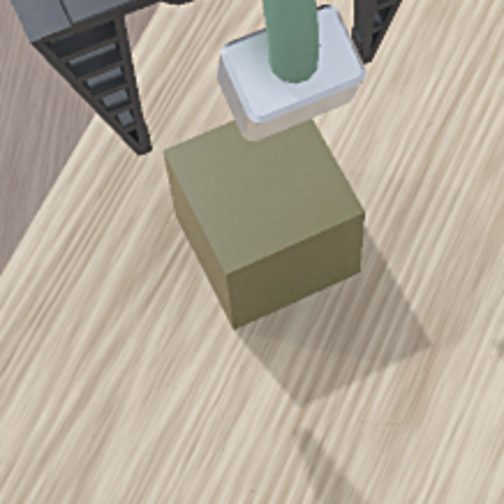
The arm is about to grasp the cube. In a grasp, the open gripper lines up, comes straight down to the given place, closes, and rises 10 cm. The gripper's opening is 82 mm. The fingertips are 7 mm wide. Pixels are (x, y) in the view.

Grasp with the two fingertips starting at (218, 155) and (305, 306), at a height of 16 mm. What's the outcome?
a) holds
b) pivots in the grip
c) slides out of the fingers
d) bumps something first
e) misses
a
